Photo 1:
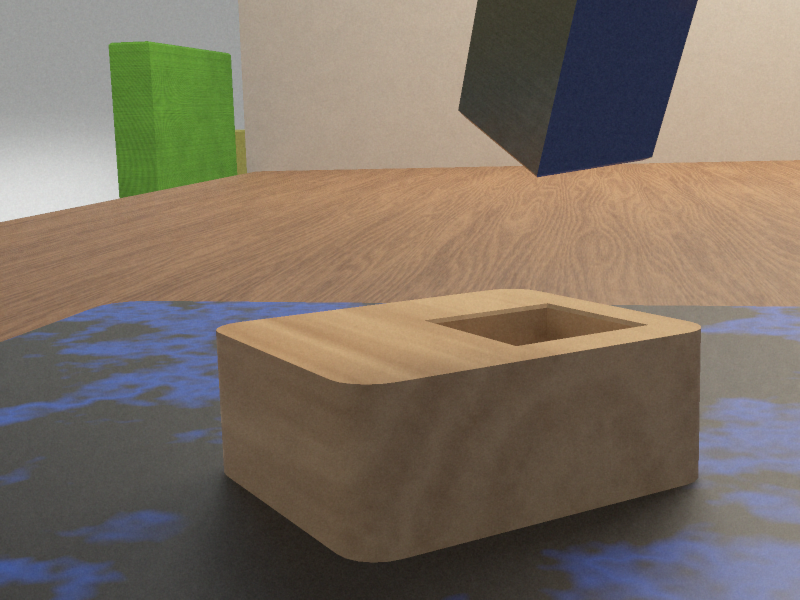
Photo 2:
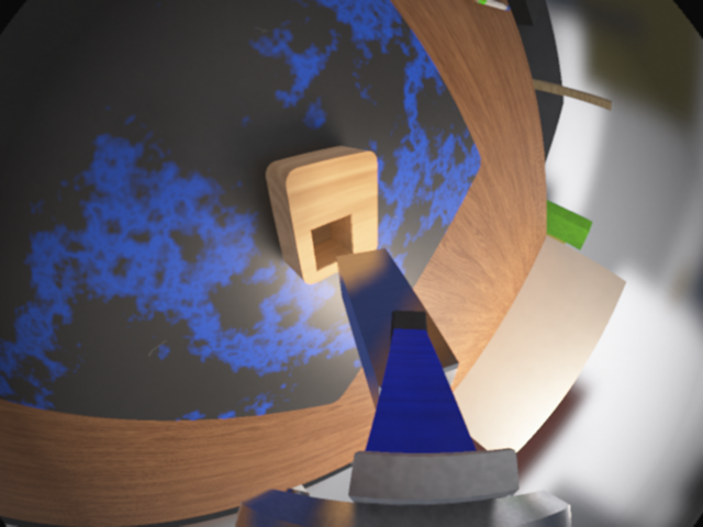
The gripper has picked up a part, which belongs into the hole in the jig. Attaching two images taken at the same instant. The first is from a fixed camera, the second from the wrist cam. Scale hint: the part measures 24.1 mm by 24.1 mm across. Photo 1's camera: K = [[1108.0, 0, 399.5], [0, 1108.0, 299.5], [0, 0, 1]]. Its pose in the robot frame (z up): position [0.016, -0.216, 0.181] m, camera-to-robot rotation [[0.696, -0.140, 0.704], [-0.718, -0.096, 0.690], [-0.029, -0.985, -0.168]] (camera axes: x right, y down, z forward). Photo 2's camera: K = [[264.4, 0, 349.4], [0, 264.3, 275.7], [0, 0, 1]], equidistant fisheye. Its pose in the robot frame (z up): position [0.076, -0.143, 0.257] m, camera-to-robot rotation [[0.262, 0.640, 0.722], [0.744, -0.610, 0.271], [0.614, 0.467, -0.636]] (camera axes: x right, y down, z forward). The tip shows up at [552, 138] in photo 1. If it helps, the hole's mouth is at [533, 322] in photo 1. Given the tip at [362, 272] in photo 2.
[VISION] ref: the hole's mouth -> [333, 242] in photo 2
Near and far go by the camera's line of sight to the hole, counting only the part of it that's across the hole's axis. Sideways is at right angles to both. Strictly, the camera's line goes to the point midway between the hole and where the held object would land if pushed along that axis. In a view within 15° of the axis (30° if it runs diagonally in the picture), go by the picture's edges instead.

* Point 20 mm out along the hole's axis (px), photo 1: [532, 212]
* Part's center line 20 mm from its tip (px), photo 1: [578, 27]
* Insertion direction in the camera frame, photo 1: [0.03, 0.99, 0.17]
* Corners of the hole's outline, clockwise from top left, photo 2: [311, 230], [350, 214], [353, 253], [317, 270]
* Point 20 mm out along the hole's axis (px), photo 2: [355, 256]
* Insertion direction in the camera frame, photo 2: [-0.61, -0.47, 0.64]
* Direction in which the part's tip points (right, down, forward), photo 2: [-0.20, -0.54, 0.82]
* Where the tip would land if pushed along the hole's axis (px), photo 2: [325, 246]
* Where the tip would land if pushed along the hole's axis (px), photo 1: [553, 327]
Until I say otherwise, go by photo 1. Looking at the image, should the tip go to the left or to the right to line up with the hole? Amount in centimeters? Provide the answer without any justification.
Left, 0.36 cm
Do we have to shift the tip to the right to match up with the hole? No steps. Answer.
No
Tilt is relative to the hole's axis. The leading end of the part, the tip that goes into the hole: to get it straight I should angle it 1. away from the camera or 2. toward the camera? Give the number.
2
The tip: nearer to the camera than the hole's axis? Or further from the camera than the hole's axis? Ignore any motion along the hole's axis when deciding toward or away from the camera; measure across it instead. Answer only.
Nearer
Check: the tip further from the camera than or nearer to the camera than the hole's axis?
Nearer
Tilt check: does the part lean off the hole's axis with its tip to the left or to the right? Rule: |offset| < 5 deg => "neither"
Left
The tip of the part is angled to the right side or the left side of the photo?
It is angled to the left side.
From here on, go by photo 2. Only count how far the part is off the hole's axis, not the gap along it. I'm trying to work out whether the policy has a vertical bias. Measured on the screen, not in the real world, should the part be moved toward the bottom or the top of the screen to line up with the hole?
Top
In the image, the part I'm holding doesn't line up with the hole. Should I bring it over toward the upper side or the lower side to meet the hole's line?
upper
